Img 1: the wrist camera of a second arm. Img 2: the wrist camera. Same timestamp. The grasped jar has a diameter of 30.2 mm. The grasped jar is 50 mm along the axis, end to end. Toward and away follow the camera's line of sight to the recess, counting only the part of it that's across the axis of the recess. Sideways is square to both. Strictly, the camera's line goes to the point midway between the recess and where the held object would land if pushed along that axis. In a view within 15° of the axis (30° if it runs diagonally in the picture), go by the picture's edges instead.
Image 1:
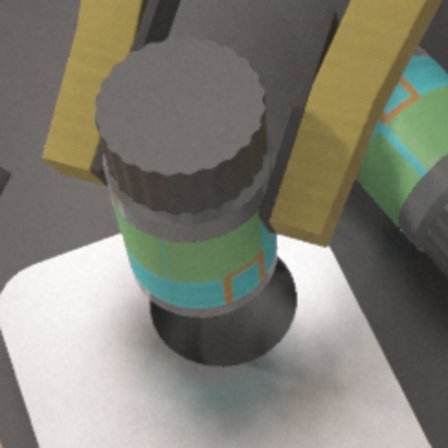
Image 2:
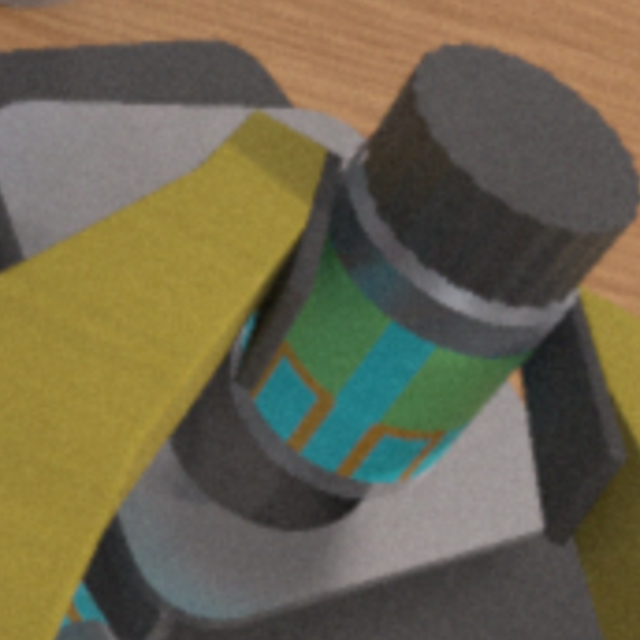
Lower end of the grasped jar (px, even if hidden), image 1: [204, 256]
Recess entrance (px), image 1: [223, 299]
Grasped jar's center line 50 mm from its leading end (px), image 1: [179, 105]
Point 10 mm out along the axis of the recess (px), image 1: [219, 276]
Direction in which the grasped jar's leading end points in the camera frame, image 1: [0.05, 0.48, 0.87]
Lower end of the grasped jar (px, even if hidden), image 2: [332, 404]
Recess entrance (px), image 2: [274, 427]
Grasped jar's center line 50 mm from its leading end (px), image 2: [529, 136]
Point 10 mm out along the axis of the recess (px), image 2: [303, 385]
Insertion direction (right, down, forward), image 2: [-0.47, 0.67, 0.57]
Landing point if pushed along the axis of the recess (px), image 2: [296, 454]
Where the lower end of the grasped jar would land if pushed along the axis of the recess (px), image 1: [208, 284]

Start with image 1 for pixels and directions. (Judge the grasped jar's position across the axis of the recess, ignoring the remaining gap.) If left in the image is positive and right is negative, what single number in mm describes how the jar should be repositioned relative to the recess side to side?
-2.5 mm

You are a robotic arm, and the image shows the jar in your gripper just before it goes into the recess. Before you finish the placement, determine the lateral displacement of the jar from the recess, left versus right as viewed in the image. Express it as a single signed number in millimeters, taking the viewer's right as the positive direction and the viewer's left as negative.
-2.5 mm

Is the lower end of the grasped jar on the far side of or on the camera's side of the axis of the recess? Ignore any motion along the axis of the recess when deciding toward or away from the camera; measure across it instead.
Far side

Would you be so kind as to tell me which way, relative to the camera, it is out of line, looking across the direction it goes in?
Away from the camera
